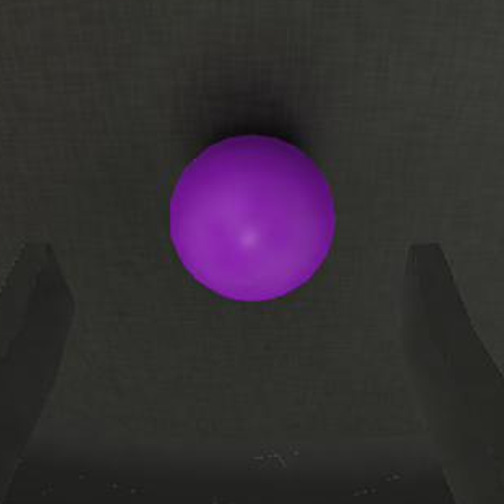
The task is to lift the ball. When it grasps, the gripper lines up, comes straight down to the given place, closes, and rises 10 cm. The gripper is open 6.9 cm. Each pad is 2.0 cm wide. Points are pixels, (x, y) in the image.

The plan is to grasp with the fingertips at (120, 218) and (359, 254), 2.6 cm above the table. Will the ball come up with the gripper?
Yes
